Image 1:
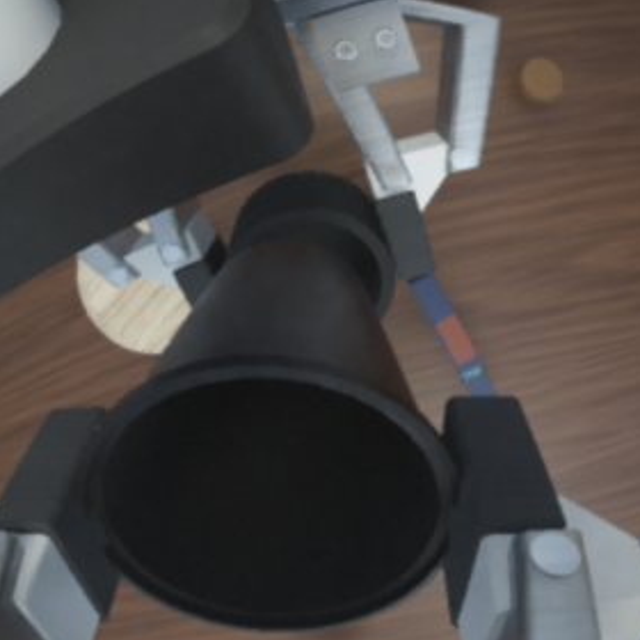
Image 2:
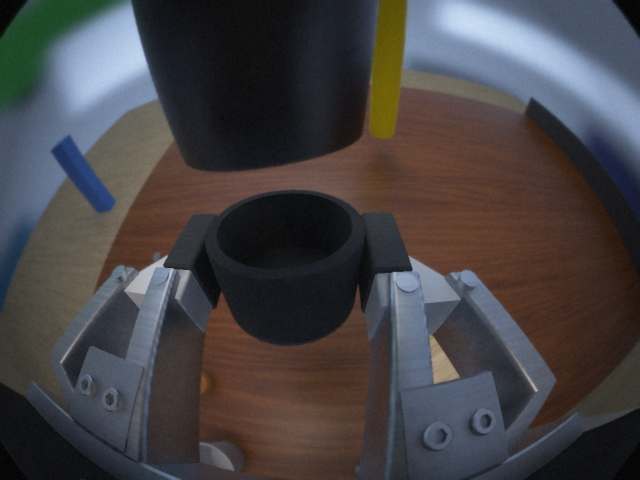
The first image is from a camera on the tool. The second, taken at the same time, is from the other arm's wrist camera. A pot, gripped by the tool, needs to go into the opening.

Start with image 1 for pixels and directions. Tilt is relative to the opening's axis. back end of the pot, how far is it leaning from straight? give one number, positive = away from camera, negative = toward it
-8°
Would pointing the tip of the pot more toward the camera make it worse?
No
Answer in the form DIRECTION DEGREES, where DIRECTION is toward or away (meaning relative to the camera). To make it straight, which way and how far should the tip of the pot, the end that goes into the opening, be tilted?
toward 8
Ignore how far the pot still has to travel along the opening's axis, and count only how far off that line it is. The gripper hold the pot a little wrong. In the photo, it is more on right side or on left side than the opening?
Left side
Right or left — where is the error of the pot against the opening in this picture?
Left
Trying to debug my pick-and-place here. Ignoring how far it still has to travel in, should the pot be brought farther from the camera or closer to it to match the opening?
Farther
